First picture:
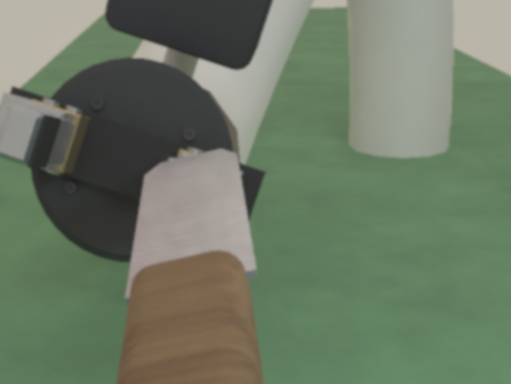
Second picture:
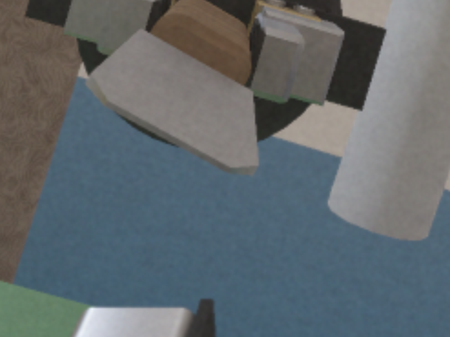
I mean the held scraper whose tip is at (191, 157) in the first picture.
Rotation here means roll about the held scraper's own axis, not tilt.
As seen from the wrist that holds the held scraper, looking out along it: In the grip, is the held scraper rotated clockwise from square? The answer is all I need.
No
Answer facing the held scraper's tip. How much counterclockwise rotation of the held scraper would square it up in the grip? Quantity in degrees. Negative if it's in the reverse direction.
13.9
